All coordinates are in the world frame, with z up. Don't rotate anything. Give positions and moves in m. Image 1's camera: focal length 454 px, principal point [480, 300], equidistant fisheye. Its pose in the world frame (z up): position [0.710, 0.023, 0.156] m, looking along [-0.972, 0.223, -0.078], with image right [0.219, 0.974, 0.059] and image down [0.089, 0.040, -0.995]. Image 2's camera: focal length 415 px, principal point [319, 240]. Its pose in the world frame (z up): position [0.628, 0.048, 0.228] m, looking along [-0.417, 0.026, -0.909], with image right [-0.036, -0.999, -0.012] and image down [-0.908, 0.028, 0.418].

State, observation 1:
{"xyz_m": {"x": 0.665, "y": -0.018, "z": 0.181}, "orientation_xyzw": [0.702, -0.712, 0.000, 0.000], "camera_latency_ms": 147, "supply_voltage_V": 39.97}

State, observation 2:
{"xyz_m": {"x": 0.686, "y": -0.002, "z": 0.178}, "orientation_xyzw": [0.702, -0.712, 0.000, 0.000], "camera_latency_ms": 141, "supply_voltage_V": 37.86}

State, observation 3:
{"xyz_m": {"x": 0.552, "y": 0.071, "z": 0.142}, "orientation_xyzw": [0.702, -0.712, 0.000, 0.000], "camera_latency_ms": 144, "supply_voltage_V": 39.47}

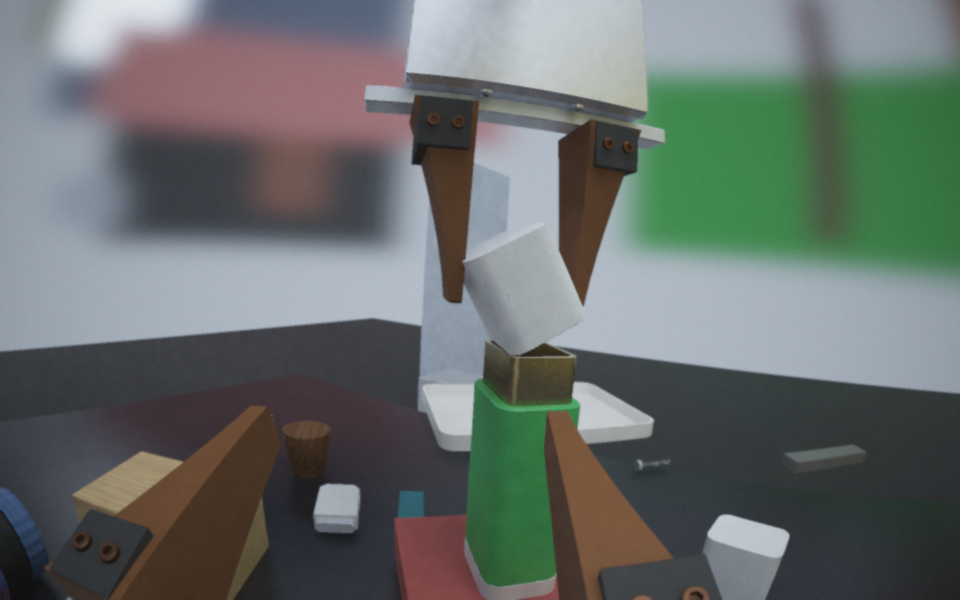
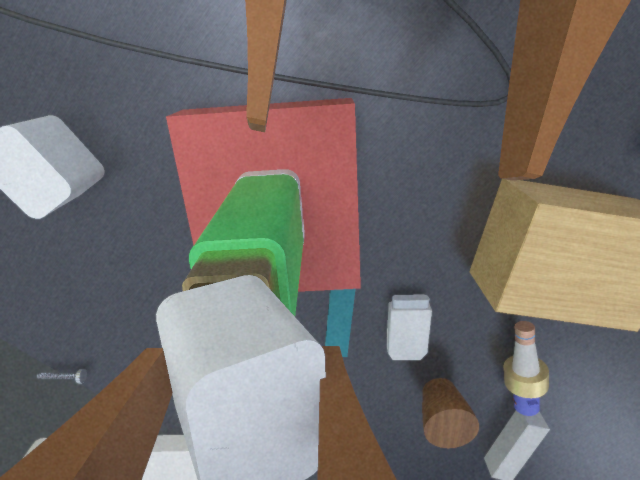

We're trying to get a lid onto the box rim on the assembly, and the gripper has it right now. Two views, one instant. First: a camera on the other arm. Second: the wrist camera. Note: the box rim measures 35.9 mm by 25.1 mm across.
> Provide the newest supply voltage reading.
39.47 V
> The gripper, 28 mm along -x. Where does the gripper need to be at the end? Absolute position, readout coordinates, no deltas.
{"x": 0.524, "y": 0.071, "z": 0.142}
